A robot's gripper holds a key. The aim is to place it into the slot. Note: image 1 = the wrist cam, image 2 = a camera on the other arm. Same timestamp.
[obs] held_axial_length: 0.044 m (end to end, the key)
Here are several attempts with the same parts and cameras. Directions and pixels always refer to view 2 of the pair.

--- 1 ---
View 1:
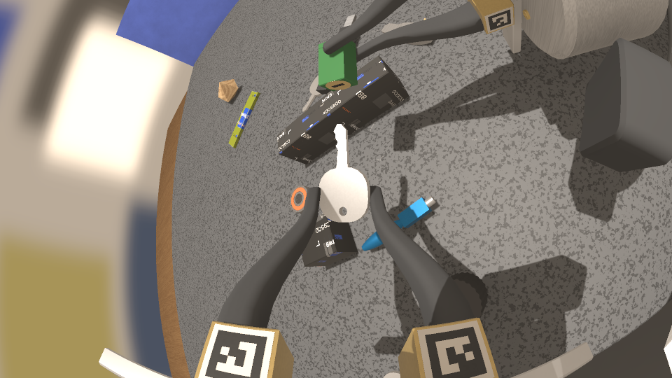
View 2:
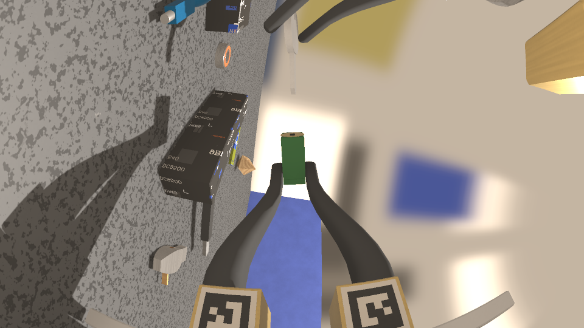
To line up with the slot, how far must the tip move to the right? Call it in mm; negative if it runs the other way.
-1.5
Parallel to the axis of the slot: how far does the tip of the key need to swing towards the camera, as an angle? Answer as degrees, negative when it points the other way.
3.1
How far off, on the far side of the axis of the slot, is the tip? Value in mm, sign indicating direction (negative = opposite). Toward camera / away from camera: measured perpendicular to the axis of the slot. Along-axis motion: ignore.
-1.5
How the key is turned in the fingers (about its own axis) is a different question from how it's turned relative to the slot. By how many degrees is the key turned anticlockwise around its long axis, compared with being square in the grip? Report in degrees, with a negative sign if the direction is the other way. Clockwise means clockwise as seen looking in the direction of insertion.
26.1
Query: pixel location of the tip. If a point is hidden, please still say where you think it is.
(293, 94)
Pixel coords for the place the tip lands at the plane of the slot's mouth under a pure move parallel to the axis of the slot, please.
(295, 135)
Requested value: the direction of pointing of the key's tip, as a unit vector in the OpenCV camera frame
[0.02, 0.93, 0.36]
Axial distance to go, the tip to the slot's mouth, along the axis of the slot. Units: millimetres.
20.2 mm

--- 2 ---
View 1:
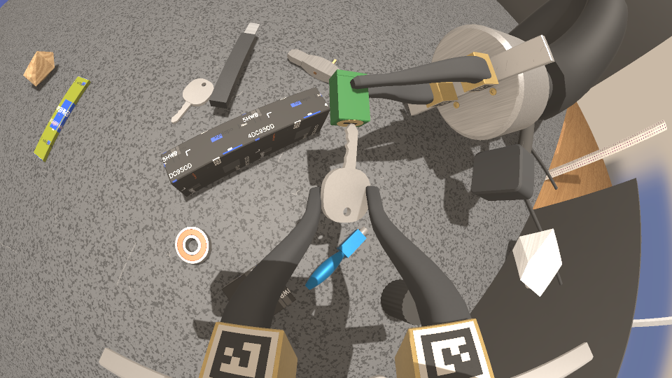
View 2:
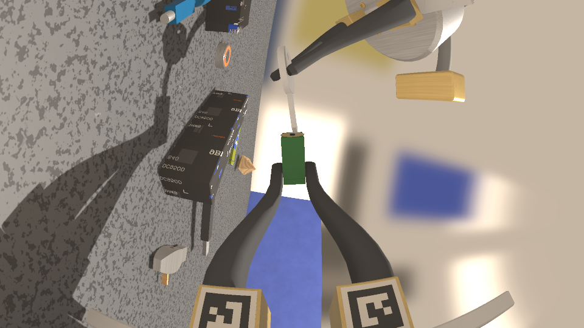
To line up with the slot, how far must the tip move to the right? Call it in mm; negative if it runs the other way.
-1.5
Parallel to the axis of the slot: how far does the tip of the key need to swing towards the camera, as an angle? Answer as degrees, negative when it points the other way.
-4.5
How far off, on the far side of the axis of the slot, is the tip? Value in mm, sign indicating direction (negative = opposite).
0.1
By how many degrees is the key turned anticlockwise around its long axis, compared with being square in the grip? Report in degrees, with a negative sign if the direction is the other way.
-30.7
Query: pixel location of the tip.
(295, 132)
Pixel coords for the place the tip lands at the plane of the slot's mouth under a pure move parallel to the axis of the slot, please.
(295, 134)
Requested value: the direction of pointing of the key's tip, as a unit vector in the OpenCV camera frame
[0.13, 0.96, 0.23]
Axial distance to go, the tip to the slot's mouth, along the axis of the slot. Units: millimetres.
0.8 mm
